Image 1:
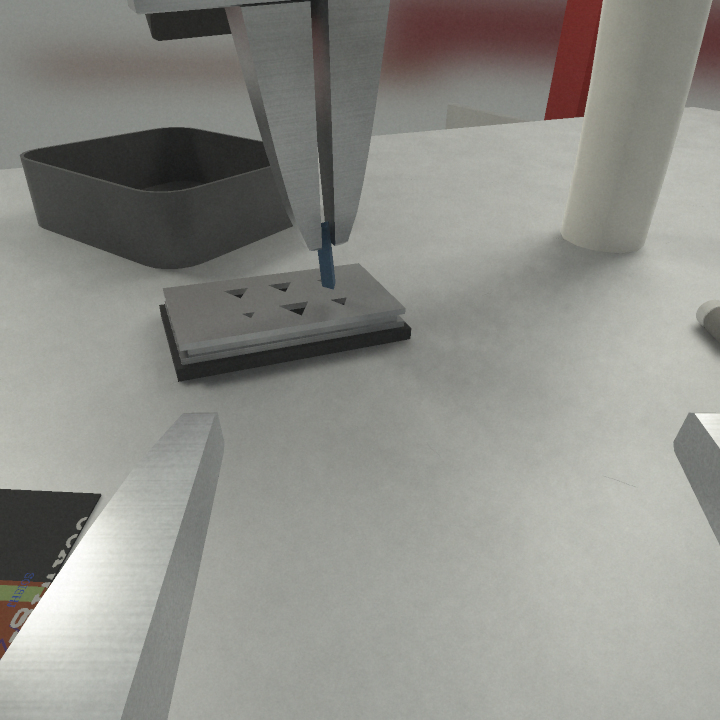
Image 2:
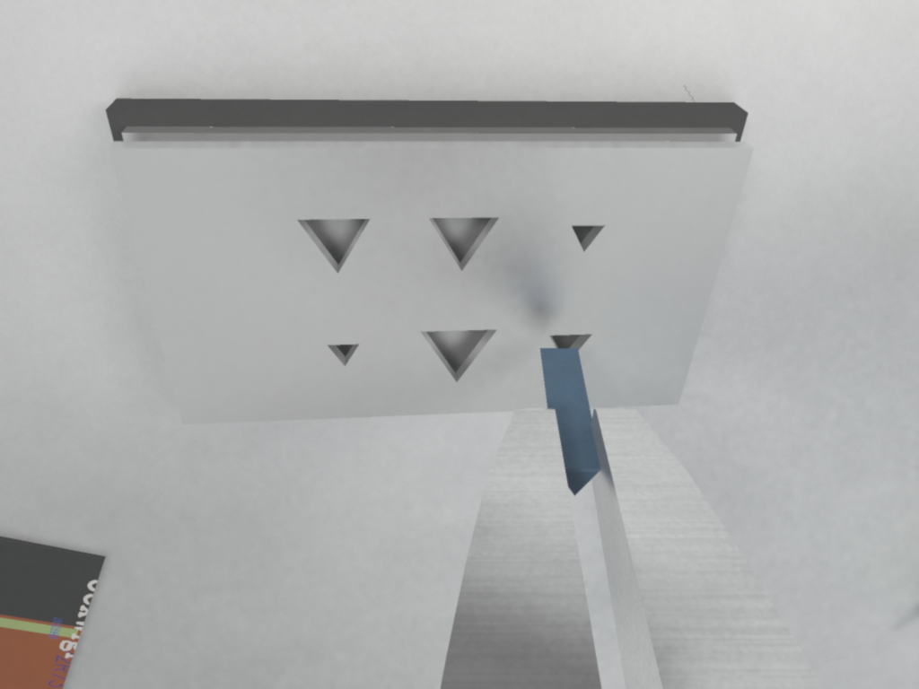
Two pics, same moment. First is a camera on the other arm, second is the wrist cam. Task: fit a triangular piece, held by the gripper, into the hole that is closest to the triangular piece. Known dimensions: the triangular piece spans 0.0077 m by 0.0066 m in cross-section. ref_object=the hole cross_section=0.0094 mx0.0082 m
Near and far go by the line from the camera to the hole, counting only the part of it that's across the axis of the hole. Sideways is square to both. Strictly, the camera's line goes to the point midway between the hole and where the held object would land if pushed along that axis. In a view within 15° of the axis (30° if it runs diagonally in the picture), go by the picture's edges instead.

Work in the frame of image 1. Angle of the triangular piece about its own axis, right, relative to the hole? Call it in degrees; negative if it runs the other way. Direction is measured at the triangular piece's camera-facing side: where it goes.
+2
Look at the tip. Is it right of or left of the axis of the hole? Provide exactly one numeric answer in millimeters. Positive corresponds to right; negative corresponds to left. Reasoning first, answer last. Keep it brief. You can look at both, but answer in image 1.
Tip at (330, 286), hole at (340, 300)
Gap along the axis ≈ 7.4 mm
Pushed straight in, it lands at (330, 299)
Its miss has a component of 9.9 px left
Scale that way ≈ 1.92 px/mm
Offset = 9.9 / 1.92 = 5.2 mm
Answer: -5.2
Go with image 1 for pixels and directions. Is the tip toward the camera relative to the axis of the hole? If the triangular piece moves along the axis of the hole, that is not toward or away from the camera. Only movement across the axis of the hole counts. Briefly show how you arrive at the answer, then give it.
Image 1: tip at (330, 286), hole at (340, 300)
Image 2: tip at (557, 356), hole at (569, 345)
Let g be the gap along the axis, d the offset away from image 1's camera, and s the offset to the right in image 1
s ≈ -5.1 mm
In image 1 it looks 7.1 mm out along the axis: 0.9 g + 0.44 d = 7.1
In image 2 it looks 1.3 mm out along the axis: 0.63 g - 0.55 d + 0.55 s = 1.3
Solving: g = 7.4 mm, d = 1.0 mm
Answer: No
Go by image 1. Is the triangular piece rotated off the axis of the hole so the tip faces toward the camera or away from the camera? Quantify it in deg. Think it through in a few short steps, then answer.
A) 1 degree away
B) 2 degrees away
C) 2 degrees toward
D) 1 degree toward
If it were straight, the triangular piece would be seen about 65° from end-on
It's seen about 63° from end-on
Its back end leans 65 - 63 = 2° toward the camera, so its tip points away from the camera
Answer: B
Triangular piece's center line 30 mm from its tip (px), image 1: (324, 231)
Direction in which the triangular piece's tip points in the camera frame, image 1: [0.07, 0.82, 0.57]
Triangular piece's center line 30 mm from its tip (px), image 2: (574, 462)
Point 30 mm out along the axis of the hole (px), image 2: (606, 443)
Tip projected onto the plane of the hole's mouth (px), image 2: (550, 334)
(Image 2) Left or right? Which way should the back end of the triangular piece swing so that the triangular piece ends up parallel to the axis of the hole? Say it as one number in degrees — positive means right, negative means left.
+6
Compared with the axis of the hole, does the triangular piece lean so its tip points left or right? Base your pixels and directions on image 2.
Right
